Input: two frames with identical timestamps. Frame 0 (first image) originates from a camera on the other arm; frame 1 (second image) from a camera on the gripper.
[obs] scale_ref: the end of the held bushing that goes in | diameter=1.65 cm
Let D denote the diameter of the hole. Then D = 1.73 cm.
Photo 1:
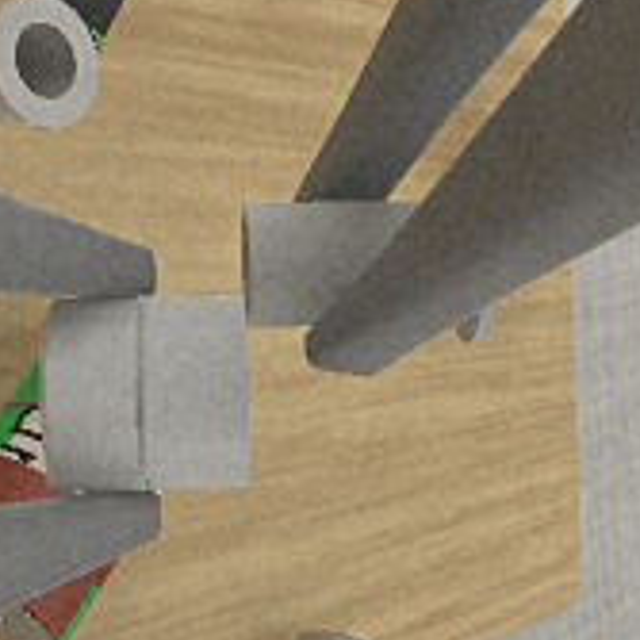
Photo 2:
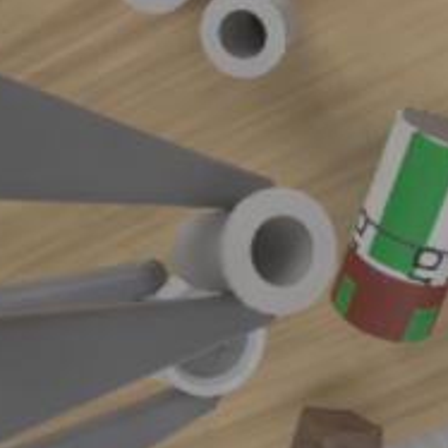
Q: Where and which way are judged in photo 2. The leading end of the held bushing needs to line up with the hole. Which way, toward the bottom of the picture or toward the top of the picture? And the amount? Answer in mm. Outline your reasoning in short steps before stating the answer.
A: Tip at (210, 251), hole at (213, 338)
Gap along the axis ≈ 0.9 mm
Pushed straight in, it lands at (208, 251)
Its miss has a component of 84.7 px toward the top of the picture
Scale that way ≈ 4.83 px/mm
Offset = 84.7 / 4.83 = 17.5 mm
So: Down, 17.5 mm

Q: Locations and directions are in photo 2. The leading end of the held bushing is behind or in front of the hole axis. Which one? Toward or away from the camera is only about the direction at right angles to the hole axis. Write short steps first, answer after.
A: Photo 2: tip at (210, 251), hole at (213, 338)
Photo 1: tip at (245, 265), hole at (244, 390)
Let g be the gap along the axis, d the offset away from photo 2's camera, and s the offset downward in photo 2
s ≈ -17.5 mm
In photo 2 it looks -5.6 mm out along the axis: 0.4 g + 0.91 d + 0.12 s = -5.6
In photo 1 it looks 0.6 mm out along the axis: 1.0 g - 0.03 d + 0.03 s = 0.6
Solving: g = 1.0 mm, d = -4.3 mm
So: In front
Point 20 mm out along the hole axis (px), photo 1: (400, 386)
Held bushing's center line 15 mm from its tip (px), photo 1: (357, 263)
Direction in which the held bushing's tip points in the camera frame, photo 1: [-0.99, 0.03, -0.13]
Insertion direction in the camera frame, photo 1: [-0.99, 0.02, -0.11]
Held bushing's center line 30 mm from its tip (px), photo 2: (279, 251)
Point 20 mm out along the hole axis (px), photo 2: (255, 349)
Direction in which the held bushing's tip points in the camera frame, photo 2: [-0.59, 0.04, 0.81]
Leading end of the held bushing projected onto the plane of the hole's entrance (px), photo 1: (238, 266)
